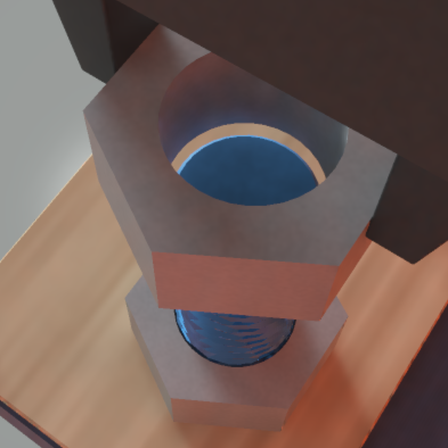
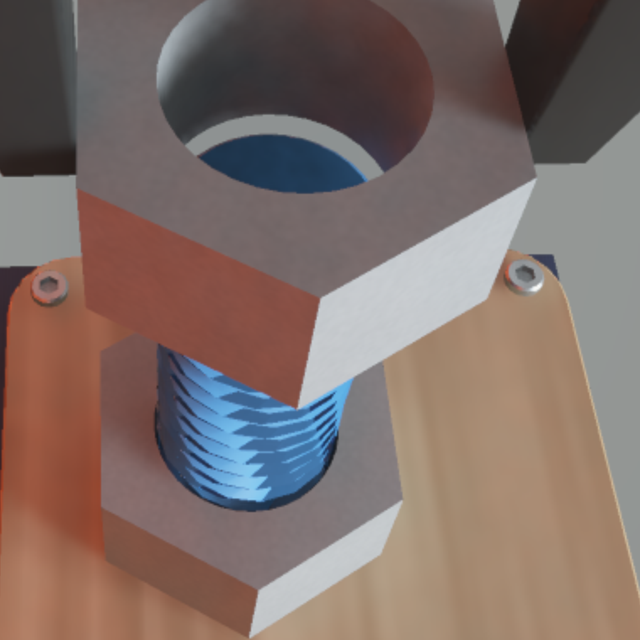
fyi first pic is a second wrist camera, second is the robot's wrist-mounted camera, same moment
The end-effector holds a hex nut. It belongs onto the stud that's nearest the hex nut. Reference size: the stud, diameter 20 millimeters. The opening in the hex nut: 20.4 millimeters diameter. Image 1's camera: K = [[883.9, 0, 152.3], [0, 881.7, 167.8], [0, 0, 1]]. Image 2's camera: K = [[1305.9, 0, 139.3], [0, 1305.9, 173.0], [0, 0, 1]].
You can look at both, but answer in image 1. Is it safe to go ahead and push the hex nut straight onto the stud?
Yes. It's lined up and straight, so push it straight on.
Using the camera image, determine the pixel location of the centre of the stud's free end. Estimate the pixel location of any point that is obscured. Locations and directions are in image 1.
[245, 198]
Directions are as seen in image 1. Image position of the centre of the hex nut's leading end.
[245, 192]
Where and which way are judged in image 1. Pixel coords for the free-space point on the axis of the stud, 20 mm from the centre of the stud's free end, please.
[253, 113]
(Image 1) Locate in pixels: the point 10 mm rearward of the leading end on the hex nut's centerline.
[249, 153]
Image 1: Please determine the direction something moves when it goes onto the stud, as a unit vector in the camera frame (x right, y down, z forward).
[0.05, 0.48, 0.88]
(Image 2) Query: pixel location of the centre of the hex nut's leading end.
[276, 209]
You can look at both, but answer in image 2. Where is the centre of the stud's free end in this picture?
[274, 219]
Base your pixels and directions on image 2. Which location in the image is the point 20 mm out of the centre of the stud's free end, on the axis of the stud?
[295, 66]
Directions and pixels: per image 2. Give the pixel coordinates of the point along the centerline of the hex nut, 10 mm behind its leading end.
[286, 137]
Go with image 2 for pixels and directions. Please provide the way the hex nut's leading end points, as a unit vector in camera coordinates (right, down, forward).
[0.01, 0.58, 0.81]
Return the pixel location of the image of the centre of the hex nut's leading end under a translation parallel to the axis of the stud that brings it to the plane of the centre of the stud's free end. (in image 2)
[275, 219]
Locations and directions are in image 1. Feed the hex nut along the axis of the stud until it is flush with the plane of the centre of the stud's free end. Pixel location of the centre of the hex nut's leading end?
[245, 198]
